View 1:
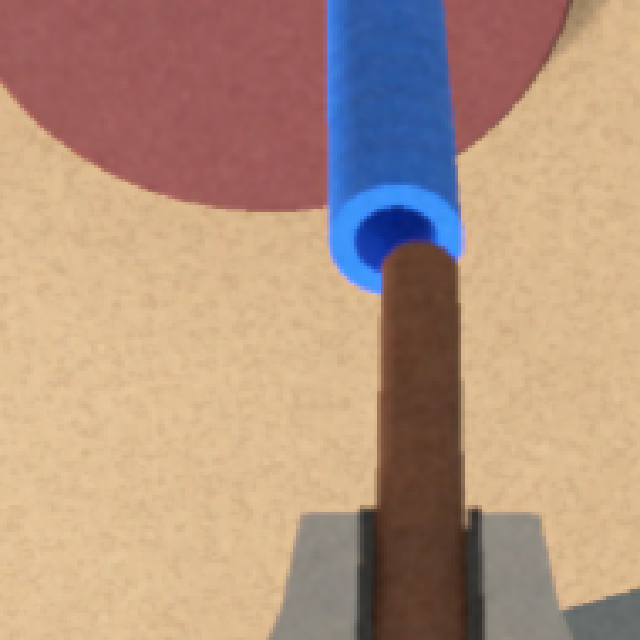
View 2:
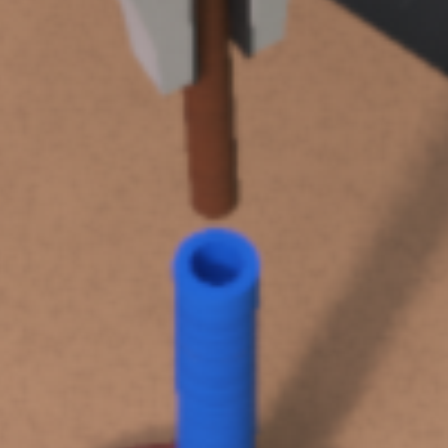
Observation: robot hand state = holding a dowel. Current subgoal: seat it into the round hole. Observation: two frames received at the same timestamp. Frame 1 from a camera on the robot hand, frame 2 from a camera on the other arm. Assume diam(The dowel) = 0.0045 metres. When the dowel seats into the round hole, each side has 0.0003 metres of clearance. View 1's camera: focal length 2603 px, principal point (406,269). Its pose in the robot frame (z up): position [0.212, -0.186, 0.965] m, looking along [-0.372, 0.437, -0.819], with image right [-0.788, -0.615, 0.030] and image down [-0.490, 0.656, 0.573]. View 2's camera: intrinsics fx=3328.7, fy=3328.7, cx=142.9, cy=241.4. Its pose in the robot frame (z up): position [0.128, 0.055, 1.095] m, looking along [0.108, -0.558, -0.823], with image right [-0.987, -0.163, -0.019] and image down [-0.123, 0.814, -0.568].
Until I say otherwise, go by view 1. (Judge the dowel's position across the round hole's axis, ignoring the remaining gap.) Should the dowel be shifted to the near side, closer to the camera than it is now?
No
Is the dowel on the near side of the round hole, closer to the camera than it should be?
Yes
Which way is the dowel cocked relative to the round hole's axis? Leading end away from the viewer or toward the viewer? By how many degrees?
away, 1 degree
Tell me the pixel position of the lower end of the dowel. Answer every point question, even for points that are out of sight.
(420,268)
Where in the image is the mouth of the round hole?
(396,241)
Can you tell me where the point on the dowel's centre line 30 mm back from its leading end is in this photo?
(420,620)
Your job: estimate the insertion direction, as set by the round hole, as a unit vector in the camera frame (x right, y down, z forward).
[-0.03, -0.57, 0.82]
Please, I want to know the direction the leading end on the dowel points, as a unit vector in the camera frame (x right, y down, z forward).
[0.00, -0.56, 0.83]
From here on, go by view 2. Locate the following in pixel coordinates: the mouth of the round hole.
(216,263)
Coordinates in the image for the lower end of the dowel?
(215,202)
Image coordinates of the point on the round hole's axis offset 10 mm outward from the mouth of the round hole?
(216,202)
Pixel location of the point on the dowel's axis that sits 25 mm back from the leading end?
(204,36)
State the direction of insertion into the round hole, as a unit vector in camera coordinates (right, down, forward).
[0.02, 0.57, 0.82]
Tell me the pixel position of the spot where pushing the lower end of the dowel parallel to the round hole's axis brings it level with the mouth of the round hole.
(215,240)
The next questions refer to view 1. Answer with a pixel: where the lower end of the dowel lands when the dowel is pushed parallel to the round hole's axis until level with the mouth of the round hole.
(416,208)
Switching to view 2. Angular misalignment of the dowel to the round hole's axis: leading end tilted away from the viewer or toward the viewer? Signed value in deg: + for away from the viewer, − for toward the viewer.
0
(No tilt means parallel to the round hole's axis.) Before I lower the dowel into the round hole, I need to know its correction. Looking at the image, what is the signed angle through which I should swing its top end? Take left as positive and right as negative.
-2°
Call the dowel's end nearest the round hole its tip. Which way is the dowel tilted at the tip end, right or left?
Right
